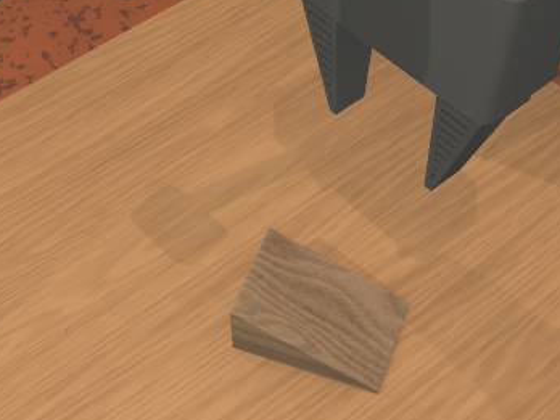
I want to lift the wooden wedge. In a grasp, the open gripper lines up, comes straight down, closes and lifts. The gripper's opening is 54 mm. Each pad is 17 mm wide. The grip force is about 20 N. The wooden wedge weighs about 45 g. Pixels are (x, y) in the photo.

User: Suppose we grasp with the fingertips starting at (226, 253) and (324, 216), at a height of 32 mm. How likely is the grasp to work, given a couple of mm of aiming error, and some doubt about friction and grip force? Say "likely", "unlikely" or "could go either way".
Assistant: unlikely
